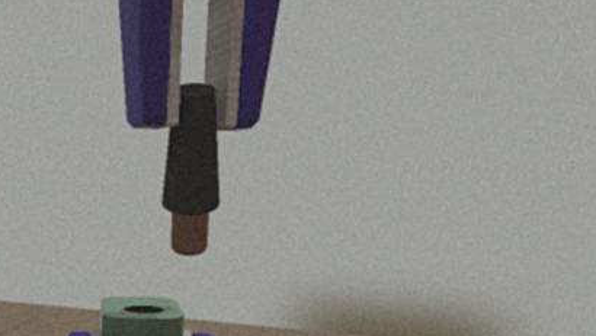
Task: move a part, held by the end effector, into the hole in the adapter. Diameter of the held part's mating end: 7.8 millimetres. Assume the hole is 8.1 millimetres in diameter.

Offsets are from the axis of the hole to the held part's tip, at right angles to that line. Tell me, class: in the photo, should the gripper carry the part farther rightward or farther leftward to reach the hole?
It should carry it farther leftward.

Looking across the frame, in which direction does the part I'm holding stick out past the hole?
To the right.

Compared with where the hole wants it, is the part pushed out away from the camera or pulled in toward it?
Pushed out

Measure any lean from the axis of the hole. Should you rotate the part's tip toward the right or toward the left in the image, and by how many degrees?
Toward the left, 2°

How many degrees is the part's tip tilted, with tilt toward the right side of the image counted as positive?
2°

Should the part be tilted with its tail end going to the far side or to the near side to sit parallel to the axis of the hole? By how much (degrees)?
23° to the far side

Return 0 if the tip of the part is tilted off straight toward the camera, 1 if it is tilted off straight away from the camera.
1
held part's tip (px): (189, 247)
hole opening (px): (143, 309)
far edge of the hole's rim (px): (144, 305)
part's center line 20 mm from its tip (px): (192, 155)
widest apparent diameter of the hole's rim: 39 px
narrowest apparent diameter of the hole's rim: 8 px
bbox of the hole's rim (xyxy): [124, 305, 163, 313]
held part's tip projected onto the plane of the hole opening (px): (186, 302)
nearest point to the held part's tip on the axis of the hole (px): (145, 251)
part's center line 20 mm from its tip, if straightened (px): (194, 148)
